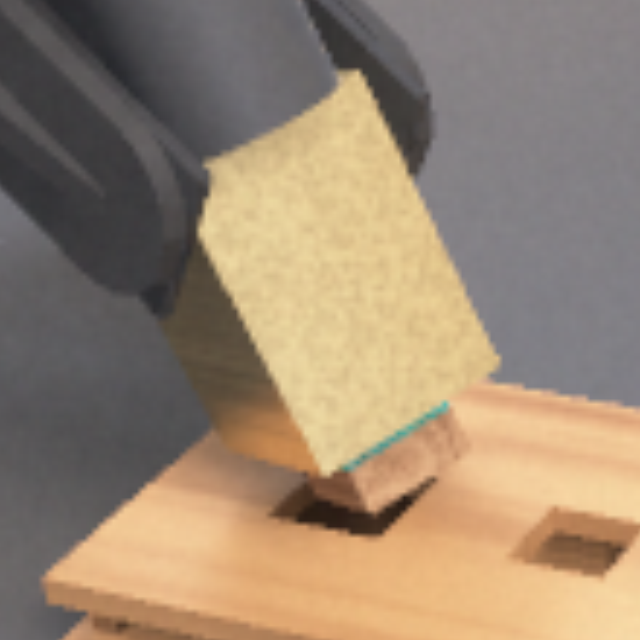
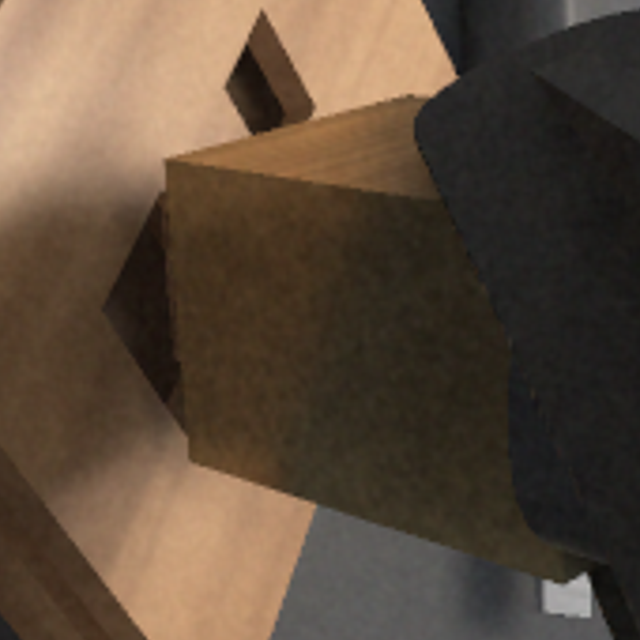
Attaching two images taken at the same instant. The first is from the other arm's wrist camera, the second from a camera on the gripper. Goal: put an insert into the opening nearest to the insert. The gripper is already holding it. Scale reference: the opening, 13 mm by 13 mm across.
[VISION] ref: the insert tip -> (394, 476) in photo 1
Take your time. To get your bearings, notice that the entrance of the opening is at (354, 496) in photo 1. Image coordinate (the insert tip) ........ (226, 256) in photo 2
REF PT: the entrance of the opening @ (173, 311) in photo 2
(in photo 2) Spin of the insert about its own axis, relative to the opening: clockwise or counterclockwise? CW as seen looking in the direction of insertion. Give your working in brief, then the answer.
Across its leading end, its midline runs from (220, 177) to (232, 333)
Matched to the opening, that would run from (192, 196) to (259, 313)
So it's rolled about 30° clockwise
So: Clockwise
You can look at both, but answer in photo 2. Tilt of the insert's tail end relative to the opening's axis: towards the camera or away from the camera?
Towards
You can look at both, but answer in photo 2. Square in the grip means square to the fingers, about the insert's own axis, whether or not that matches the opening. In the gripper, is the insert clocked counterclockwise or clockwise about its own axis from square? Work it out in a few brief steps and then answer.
Across its leading end, its midline runs from (220, 177) to (232, 333)
Square in the fingers, that would run from (205, 184) to (247, 324)
So it's rolled about 16° clockwise
So: Clockwise
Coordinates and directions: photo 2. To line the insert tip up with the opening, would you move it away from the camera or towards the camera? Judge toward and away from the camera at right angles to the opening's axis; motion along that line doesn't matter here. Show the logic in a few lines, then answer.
Photo 2: leading end at (226, 256), opening at (173, 311)
Photo 1: leading end at (394, 476), opening at (354, 496)
Let g be the gap along the axis, d the offset away from photo 2's camera, and s the offset downward in photo 2
s ≈ -3.4 mm
In photo 2 it looks 4.5 mm out along the axis: 0.84 g + 0.54 d + 0.01 s = 4.5
In photo 1 it looks 1.6 mm out along the axis: 0.86 g - 0.48 d - 0.15 s = 1.6
Solving: g = 3.2 mm, d = 3.4 mm
So: Towards
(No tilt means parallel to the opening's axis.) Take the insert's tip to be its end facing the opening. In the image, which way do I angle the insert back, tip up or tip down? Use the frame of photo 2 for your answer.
Tip down
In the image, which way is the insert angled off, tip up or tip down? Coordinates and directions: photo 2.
Tip up
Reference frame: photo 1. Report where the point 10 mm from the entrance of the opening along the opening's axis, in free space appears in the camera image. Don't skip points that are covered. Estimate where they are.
(342, 411)
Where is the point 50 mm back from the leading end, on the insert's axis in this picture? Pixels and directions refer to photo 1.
(161, 16)
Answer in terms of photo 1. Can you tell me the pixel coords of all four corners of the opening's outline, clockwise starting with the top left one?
(266, 516), (331, 456), (440, 477), (379, 539)
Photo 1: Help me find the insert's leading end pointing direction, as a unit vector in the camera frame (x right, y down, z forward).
[0.37, 0.81, 0.46]
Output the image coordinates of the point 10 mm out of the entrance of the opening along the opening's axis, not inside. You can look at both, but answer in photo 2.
(290, 294)
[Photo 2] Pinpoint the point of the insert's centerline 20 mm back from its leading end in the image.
(433, 298)
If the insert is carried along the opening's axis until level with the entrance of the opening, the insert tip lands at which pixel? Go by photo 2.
(191, 261)
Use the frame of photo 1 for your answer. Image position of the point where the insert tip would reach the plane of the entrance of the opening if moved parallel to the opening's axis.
(398, 503)
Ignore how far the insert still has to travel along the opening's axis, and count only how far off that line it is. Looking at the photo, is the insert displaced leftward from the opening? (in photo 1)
No
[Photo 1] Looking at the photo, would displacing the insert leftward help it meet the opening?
Yes
